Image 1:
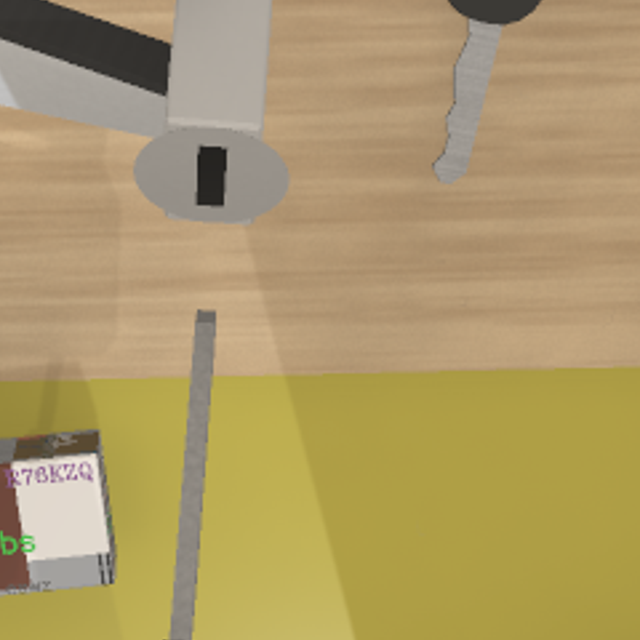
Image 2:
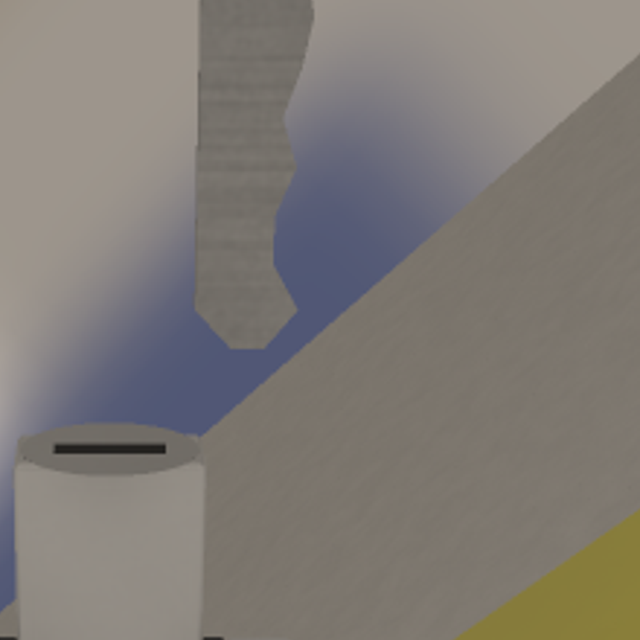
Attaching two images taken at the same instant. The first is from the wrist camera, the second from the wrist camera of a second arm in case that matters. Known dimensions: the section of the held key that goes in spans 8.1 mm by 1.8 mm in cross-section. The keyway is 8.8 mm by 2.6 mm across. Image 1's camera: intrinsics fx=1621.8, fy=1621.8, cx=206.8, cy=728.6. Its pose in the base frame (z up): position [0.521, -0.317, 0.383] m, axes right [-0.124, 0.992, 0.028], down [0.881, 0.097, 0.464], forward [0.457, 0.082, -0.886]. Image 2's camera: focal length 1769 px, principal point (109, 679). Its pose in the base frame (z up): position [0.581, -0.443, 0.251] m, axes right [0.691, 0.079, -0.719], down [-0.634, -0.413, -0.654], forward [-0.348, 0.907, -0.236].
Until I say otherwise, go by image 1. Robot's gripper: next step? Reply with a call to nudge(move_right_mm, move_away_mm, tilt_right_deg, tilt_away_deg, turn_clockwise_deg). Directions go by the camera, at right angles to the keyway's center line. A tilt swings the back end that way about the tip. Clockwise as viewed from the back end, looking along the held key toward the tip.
nudge(-0.6, -10.5, 0, 0, 1)
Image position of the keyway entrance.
(211, 176)
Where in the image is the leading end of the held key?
(206, 317)
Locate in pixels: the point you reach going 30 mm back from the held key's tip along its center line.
(183, 612)
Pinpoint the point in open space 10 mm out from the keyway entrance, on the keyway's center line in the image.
(203, 274)
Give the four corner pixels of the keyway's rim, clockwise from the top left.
(198, 145), (227, 147), (223, 206), (196, 204)
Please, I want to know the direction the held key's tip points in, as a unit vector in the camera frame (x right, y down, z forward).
[0.07, -0.96, 0.28]
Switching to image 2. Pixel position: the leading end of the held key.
(246, 346)
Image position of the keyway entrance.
(109, 448)
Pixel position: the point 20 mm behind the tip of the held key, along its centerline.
(255, 72)
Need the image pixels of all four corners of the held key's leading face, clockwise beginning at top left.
(229, 343), (261, 343), (263, 349), (231, 349)
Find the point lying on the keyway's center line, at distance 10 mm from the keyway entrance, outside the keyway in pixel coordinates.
(109, 322)
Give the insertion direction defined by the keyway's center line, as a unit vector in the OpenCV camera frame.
[0.00, 0.91, 0.41]
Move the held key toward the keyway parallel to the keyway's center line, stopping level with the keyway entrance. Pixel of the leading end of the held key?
(243, 447)
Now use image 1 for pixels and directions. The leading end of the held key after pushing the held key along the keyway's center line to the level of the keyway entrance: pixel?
(212, 243)
